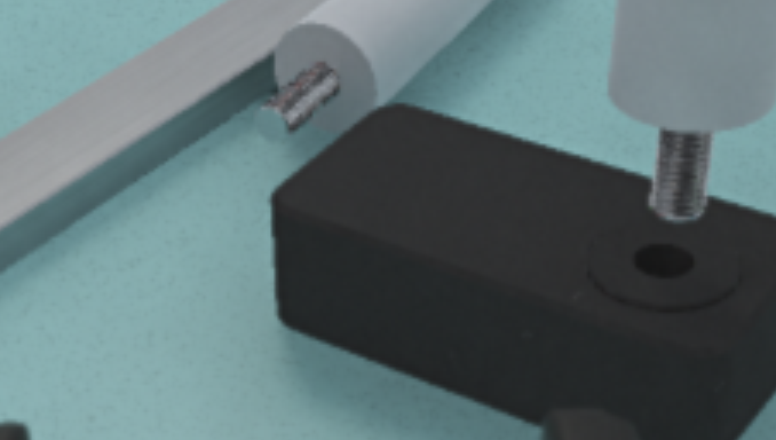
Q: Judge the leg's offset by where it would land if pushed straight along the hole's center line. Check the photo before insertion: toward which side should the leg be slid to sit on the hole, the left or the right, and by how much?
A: The left, 1.1 mm
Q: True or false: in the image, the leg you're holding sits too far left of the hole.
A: False
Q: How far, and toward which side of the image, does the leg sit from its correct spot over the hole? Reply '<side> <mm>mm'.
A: right 1.1mm
